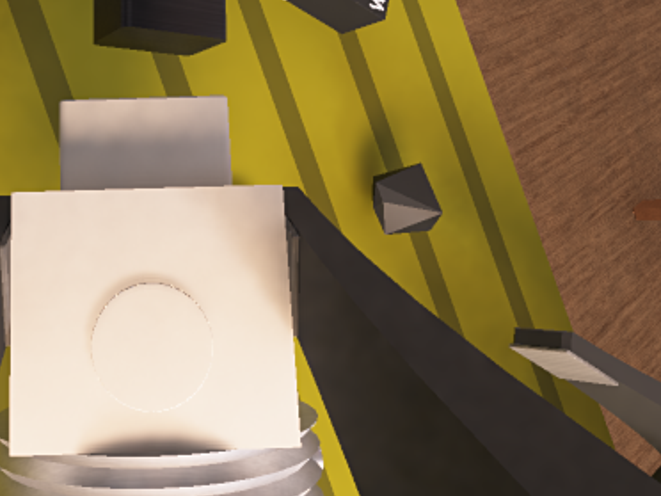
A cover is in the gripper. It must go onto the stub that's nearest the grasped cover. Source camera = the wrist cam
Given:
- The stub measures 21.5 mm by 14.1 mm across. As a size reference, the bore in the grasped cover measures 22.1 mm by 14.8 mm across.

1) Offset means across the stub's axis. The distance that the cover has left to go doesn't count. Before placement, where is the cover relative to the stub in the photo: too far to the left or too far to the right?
It's too far to the left.
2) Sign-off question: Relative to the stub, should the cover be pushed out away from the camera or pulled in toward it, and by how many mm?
In toward the camera, 6 mm
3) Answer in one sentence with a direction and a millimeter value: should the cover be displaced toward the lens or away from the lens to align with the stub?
It should be displaced 6 mm toward the lens.
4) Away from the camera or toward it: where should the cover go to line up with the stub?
Toward it
